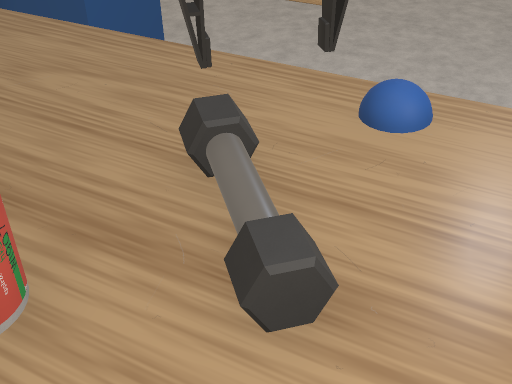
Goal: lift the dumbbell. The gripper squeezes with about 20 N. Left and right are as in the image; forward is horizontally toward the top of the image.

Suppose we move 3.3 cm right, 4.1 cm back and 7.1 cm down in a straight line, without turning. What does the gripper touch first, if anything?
The dumbbell
